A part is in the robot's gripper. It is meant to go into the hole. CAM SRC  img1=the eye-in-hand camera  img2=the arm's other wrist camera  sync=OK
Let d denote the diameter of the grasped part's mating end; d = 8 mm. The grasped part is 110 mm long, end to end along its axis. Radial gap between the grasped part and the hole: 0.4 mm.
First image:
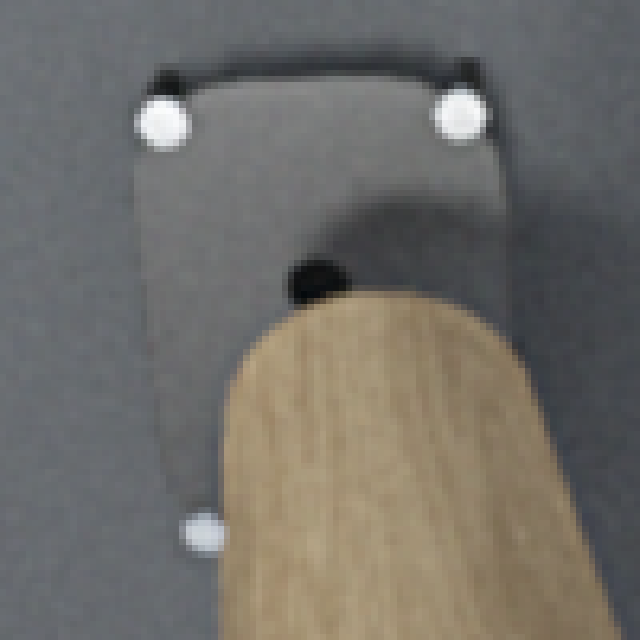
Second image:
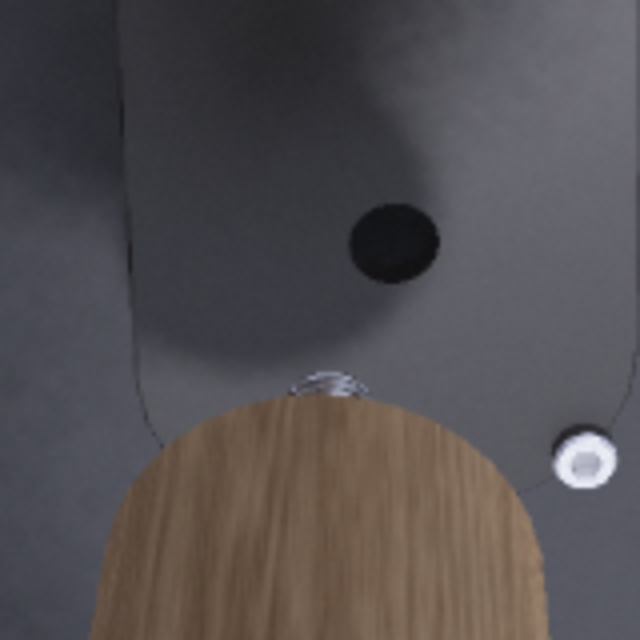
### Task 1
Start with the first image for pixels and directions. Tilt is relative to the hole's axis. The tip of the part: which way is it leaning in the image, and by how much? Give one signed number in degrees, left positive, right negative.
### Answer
4°

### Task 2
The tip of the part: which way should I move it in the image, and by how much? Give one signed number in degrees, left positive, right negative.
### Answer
-4°

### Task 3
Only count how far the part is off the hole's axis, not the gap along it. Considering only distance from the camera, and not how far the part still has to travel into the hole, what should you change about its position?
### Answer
Move it farther from the camera
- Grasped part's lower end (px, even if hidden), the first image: (370, 351)
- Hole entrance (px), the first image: (318, 286)
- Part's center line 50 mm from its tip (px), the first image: (404, 573)
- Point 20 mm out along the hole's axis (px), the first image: (310, 350)
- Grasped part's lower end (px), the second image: (329, 408)
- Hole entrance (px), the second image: (394, 243)
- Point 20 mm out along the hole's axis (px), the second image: (413, 384)
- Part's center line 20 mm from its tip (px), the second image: (322, 591)
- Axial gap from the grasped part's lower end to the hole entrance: 0.0218 m
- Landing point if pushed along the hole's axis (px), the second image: (317, 252)
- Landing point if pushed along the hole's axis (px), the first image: (373, 281)
